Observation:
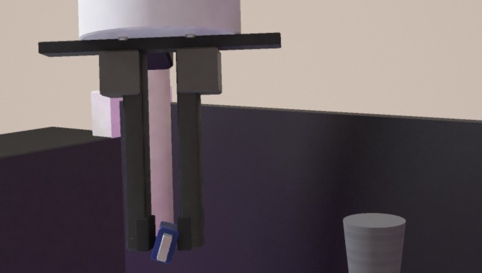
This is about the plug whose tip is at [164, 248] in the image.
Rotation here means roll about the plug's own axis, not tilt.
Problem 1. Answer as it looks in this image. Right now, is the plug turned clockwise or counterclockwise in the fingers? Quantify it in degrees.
18° clockwise
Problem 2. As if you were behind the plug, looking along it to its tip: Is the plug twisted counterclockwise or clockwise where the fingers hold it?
Counterclockwise
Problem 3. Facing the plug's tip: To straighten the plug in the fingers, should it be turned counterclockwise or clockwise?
Counterclockwise
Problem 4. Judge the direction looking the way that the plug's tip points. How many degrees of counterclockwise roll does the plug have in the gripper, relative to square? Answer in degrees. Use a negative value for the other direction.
18
